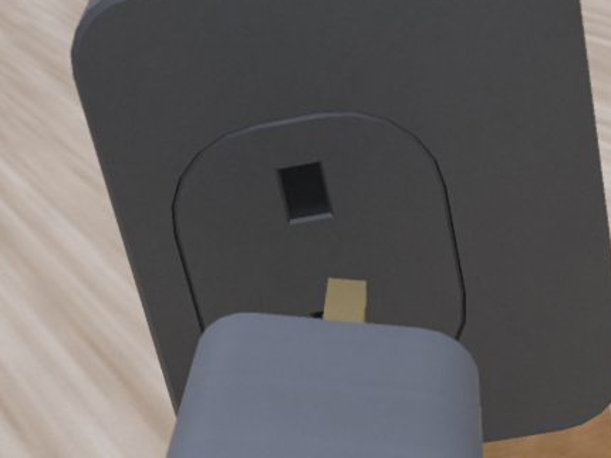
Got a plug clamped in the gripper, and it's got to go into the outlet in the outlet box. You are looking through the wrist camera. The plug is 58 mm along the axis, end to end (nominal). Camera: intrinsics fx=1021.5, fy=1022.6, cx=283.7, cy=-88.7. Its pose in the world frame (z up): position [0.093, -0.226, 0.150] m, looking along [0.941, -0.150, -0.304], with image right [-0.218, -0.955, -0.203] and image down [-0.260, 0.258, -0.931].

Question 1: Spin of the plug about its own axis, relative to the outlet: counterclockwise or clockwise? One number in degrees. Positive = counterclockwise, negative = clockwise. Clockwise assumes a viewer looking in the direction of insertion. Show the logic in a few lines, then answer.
Across its leading end, its midline runs from (327,379) to (363,383)
Matched to the outlet, that would run from (327,382) to (363,380)
So it's rolled about 12° clockwise
So: -12
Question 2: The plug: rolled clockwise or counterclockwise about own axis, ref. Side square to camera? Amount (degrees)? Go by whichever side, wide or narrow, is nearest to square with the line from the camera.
3 degrees counterclockwise
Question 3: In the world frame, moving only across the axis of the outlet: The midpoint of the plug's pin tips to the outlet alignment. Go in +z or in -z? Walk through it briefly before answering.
Move right ≈ -1.9 mm, along [-0.22, -0.97, -0.14]
Move away from the camera ≈ -0.6 mm, along [0.03, 0.13, -0.99]
z: -1.9 × -0.14 + -0.6 × -0.99 = 0.9 mm
So: +z
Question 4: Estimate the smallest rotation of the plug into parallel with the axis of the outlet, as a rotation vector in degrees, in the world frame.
[0, 0, 8]
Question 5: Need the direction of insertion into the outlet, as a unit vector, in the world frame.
[0.97, -0.22, 0.00]
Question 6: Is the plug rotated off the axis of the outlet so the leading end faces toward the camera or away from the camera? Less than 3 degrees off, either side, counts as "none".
none
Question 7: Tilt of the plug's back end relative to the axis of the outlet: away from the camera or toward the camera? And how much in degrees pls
1 degree away
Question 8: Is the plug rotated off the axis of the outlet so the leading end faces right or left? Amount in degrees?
8 degrees right
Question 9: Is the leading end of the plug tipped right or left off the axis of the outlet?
Right
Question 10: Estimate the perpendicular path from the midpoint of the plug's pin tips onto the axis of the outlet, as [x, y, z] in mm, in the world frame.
[0.4, 1.8, 0.9]
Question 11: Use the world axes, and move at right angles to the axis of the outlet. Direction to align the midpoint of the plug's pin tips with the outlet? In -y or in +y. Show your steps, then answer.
Move right ≈ -1.9 mm, along [-0.22, -0.97, -0.14]
Move away from the camera ≈ -0.6 mm, along [0.03, 0.13, -0.99]
y: -1.9 × -0.97 + -0.6 × 0.13 = 1.8 mm
So: +y
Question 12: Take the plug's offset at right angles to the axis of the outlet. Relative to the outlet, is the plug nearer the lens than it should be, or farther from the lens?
Farther
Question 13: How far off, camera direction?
0.6 mm too far from the camera.
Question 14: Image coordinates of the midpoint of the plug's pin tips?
(345,381)
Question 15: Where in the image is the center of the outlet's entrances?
(321,265)
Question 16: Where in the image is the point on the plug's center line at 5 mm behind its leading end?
(341,417)
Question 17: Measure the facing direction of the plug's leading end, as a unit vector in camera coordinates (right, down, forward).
[0.13, -0.33, 0.93]
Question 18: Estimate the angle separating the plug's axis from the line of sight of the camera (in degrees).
44
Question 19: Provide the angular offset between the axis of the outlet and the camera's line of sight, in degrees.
37
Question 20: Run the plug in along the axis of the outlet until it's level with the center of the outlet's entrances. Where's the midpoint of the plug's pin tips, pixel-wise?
(336,269)
